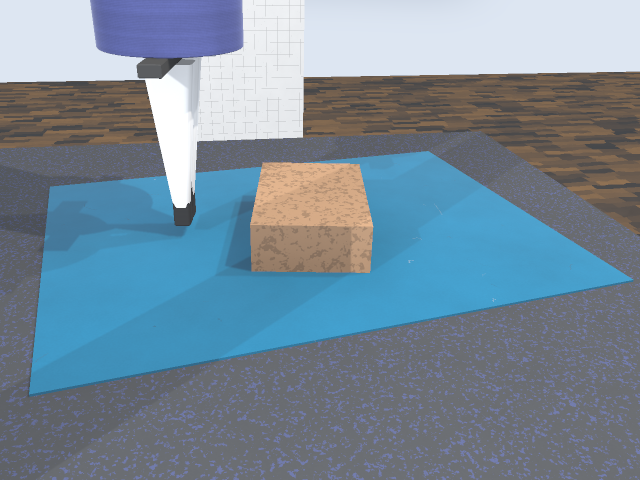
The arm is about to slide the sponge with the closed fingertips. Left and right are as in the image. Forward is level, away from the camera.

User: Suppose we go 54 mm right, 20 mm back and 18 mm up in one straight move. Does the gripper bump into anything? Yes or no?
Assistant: Yes
